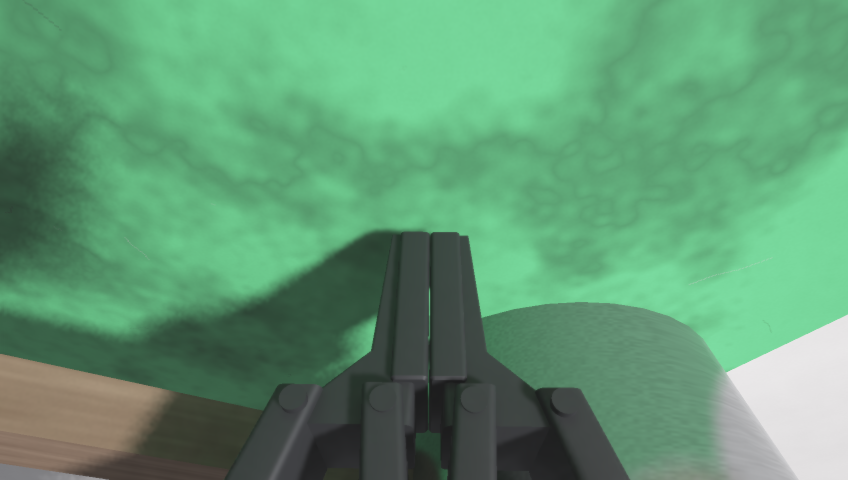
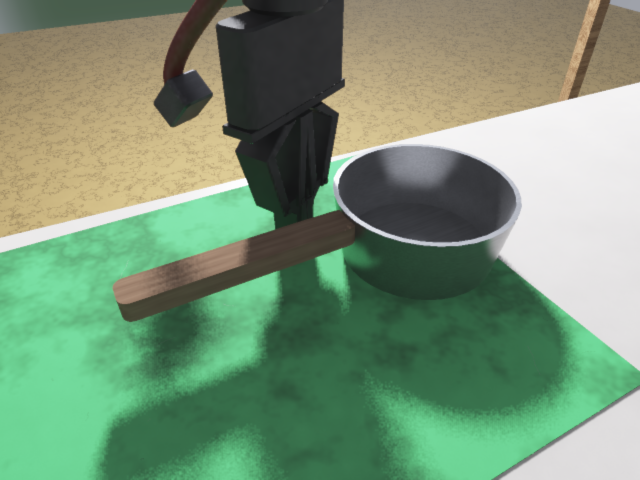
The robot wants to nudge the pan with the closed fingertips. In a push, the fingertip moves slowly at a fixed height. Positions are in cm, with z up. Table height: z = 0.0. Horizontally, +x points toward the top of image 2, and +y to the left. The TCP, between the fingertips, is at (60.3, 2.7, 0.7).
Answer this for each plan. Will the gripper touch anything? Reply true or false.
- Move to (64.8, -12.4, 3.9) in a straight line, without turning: true
